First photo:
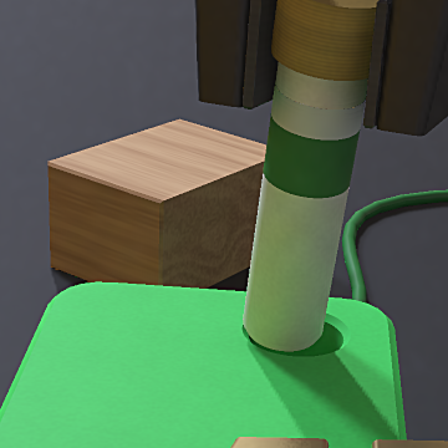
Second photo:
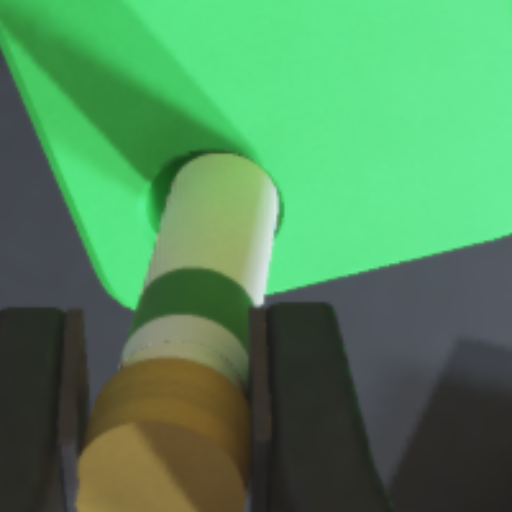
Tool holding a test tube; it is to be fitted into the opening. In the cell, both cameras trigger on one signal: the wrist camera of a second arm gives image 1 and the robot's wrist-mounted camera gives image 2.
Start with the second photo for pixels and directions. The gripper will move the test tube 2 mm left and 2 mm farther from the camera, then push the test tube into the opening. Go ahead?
No. Tilt the test tube's back end 6° right and 7° farther from the camera, pivoting on its tip. Then make that move, and slide it straight in.
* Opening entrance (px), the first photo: [296, 331]
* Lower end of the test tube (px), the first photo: [282, 329]
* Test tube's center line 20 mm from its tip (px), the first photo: [301, 210]
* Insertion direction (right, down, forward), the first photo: [-0.09, 0.89, 0.45]
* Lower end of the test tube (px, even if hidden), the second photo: [224, 197]
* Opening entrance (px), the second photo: [210, 211]
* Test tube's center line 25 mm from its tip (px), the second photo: [197, 319]
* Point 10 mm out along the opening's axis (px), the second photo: [211, 266]
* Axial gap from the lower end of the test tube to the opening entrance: 1 mm
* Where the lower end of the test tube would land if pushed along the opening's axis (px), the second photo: [224, 192]
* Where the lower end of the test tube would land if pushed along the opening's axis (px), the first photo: [281, 335]
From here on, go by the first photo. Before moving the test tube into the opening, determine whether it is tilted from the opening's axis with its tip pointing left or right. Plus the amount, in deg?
4° left
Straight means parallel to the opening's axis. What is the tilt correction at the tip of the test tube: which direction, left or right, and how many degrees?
Right, 4°
